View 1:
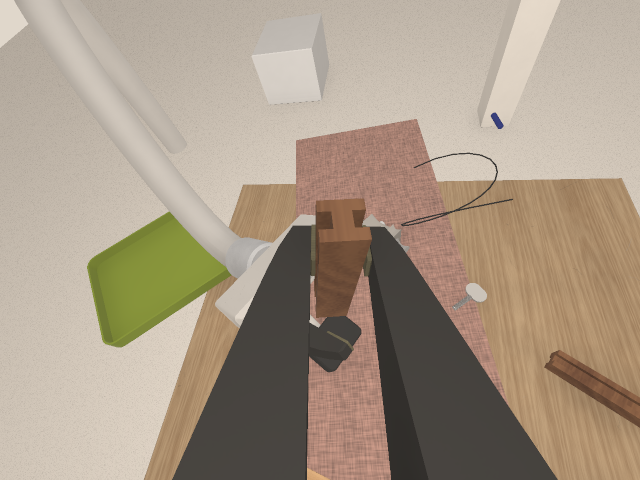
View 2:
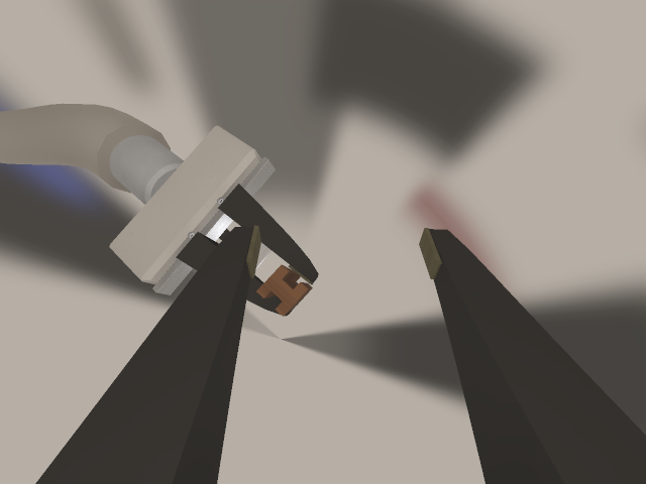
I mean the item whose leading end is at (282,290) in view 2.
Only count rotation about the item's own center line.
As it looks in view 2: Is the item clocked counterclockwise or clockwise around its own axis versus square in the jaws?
Clockwise
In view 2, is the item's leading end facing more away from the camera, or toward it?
Toward
